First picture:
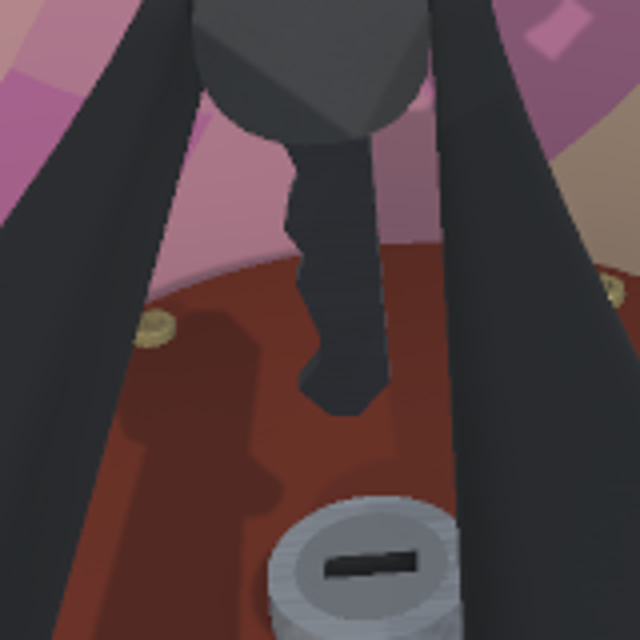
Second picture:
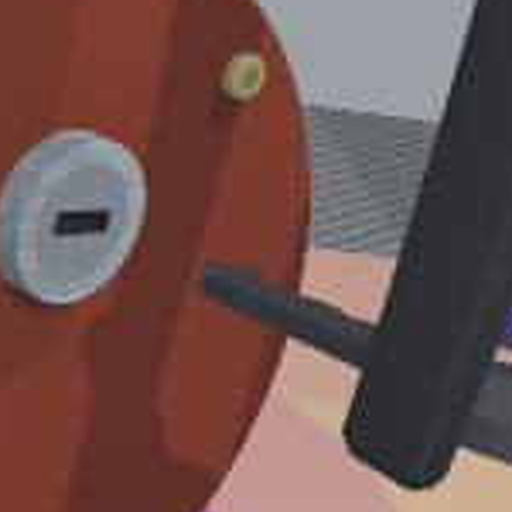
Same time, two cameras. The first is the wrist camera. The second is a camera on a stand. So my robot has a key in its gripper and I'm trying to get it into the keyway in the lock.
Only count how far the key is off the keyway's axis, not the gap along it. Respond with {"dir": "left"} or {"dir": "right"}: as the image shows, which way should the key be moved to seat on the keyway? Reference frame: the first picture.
{"dir": "right"}

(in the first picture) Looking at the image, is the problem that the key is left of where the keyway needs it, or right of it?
It's left of it.

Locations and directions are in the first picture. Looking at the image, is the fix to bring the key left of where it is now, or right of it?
The fix is to bring it right.
